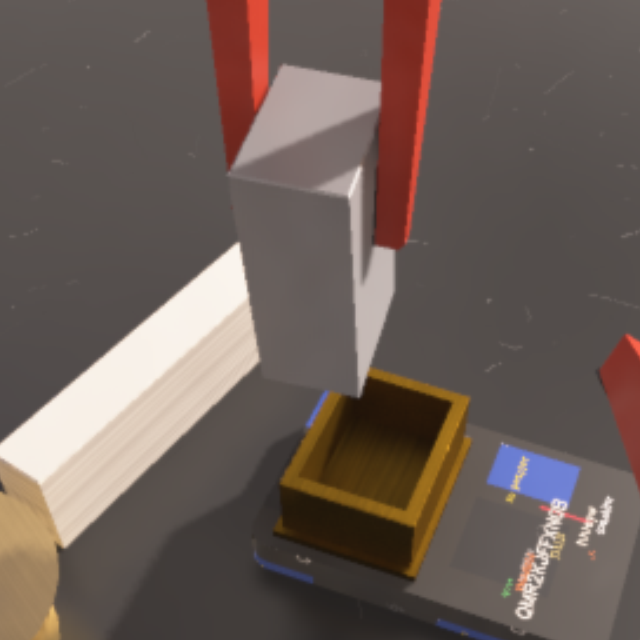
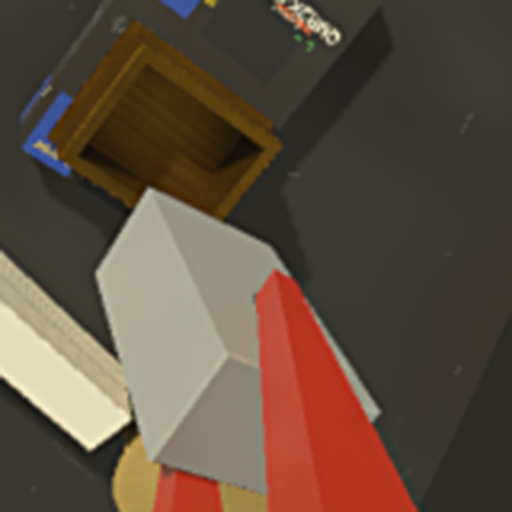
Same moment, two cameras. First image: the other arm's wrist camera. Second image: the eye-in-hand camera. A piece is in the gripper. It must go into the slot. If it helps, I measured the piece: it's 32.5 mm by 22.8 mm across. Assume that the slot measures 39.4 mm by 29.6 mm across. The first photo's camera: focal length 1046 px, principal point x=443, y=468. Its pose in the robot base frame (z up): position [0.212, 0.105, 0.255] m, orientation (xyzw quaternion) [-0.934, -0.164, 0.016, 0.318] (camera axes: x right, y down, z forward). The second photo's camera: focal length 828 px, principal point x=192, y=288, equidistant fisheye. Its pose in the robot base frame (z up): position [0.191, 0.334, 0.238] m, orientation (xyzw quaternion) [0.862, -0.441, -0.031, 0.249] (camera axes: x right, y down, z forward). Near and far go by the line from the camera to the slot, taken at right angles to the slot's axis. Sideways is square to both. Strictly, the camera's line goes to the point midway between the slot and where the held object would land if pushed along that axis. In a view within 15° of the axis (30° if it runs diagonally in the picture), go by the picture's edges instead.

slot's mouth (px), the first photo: x=378, y=437
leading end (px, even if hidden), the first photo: x=330, y=335
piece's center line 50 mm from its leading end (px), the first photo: x=317, y=171
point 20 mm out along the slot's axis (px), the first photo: x=380, y=388
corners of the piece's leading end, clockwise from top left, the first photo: x=304, y=277, x=391, y=294, x=357, y=396, x=265, y=377
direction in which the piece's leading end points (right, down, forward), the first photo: [-0.04, 0.53, 0.85]
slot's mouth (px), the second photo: x=172, y=151
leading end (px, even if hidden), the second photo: x=184, y=258
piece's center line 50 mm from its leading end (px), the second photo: x=249, y=397
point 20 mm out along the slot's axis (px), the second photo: x=185, y=177
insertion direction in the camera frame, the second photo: [-0.17, -0.46, 0.87]
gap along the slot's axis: 39.3 mm
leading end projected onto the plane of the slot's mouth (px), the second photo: x=160, y=195
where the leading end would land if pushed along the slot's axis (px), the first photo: x=331, y=438
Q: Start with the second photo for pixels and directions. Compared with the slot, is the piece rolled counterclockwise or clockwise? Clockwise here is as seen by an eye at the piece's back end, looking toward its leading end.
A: counterclockwise
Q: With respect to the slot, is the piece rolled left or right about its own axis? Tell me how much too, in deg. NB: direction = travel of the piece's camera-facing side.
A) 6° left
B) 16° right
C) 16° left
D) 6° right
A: A
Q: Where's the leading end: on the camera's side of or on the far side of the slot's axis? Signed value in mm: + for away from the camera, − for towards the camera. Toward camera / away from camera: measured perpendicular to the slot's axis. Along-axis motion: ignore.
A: 10.0
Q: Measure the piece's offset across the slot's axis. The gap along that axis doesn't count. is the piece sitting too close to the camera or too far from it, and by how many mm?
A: too far from the camera, 10.0 mm
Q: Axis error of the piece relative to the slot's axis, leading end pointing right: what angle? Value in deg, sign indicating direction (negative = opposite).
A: -2
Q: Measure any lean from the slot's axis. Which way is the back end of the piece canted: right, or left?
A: It's canted right.
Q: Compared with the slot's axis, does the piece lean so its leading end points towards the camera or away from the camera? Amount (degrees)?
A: towards, 5°
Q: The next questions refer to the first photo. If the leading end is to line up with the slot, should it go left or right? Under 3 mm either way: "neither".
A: right
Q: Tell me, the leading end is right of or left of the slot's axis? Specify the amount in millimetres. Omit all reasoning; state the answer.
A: left, 12.4 mm
